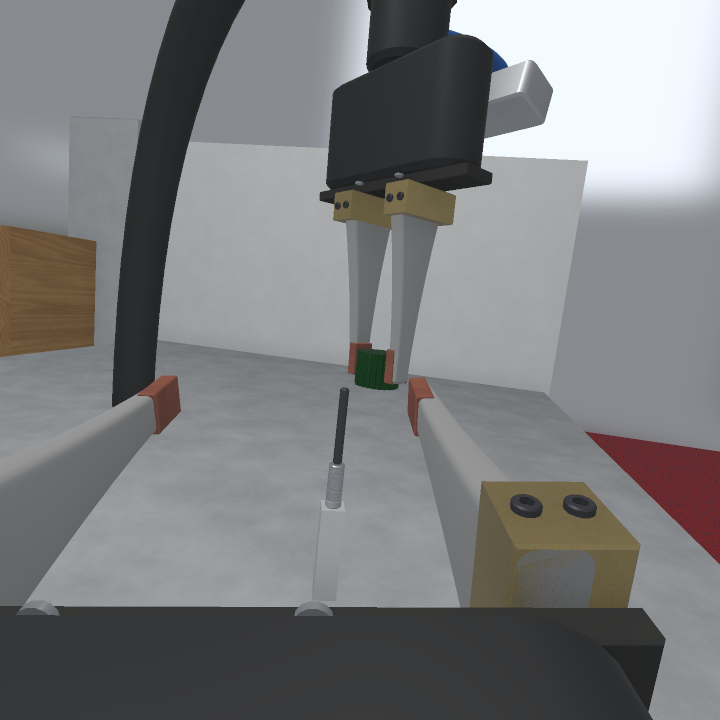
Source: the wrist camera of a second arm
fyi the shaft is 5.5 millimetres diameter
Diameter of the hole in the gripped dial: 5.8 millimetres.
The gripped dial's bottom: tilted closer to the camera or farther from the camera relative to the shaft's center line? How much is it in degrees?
0°

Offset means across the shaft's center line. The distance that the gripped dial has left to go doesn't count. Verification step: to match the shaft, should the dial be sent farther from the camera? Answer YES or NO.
NO

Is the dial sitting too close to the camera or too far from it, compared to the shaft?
Too far

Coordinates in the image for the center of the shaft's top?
(344, 388)

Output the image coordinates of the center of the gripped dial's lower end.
(376, 385)

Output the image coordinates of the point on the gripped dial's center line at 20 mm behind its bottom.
(379, 354)

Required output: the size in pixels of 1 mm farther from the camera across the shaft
0.3

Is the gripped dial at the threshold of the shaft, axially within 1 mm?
Yes

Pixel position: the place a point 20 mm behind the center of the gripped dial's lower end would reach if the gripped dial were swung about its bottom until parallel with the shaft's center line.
(379, 354)

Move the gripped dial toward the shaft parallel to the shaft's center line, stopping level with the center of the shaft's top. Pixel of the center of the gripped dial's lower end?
(376, 385)
